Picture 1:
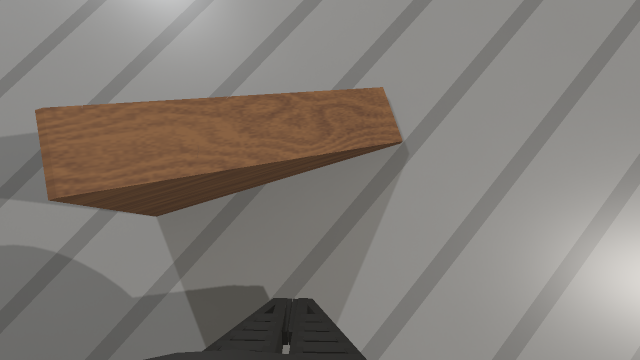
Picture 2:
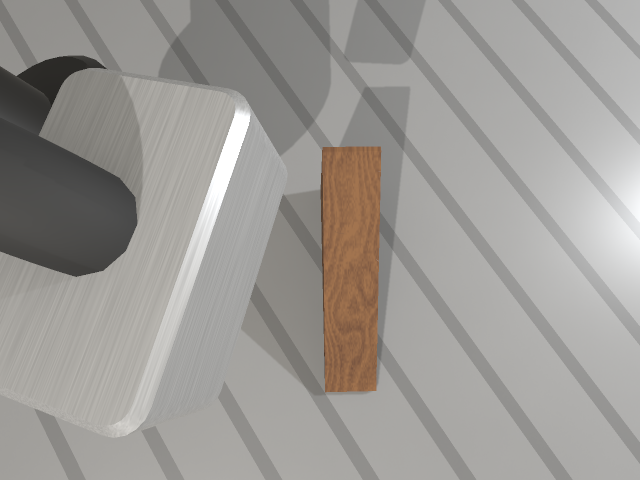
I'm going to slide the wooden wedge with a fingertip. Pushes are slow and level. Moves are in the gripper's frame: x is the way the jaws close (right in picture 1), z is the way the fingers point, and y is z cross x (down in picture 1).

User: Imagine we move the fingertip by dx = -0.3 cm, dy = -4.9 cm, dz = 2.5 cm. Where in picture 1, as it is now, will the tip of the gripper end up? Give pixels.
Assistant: (288, 138)

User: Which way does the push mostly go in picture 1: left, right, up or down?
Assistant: up

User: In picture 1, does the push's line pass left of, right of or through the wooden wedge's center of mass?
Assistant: Right of it

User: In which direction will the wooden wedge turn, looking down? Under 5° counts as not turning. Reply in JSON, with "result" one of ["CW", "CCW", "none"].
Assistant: {"result": "CCW"}
